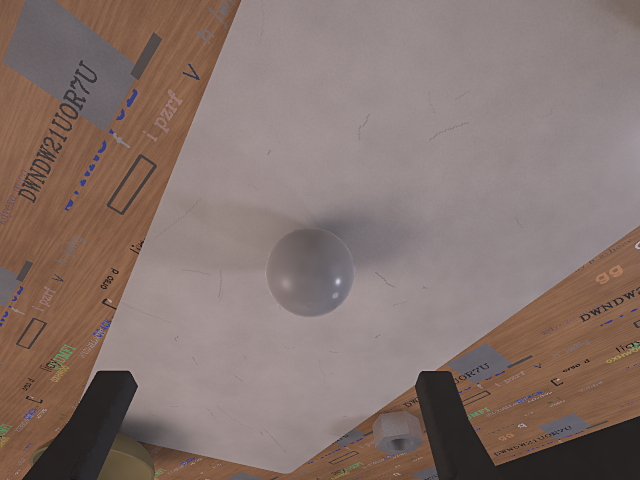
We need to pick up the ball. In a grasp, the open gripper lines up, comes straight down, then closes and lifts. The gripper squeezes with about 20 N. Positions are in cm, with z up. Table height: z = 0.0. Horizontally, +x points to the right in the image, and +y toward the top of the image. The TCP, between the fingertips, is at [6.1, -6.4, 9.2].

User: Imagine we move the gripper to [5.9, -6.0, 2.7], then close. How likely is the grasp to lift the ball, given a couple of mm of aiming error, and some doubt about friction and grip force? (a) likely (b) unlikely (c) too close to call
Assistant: b

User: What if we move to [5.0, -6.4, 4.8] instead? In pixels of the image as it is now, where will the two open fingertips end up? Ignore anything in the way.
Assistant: [152, 284] and [366, 286]

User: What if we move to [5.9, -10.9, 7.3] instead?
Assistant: [179, 396] and [384, 396]
